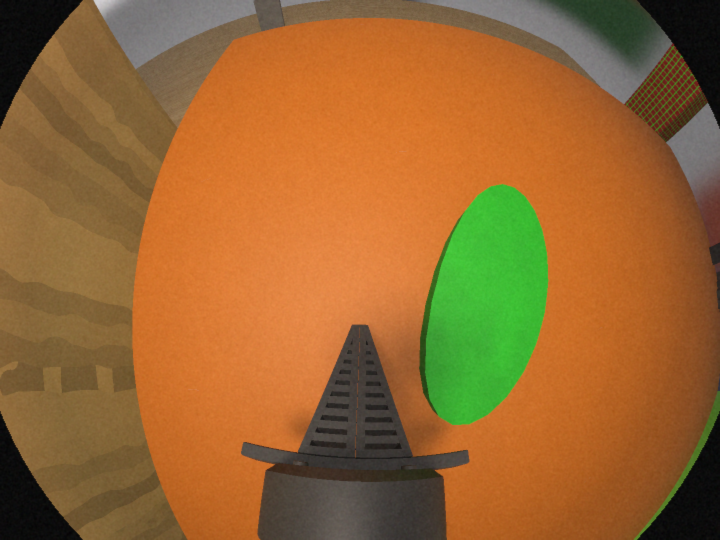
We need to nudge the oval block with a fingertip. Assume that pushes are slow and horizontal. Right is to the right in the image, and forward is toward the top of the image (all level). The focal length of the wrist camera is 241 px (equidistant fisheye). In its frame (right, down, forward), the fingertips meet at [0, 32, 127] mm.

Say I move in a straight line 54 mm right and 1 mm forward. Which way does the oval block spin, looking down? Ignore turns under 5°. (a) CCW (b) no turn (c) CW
a
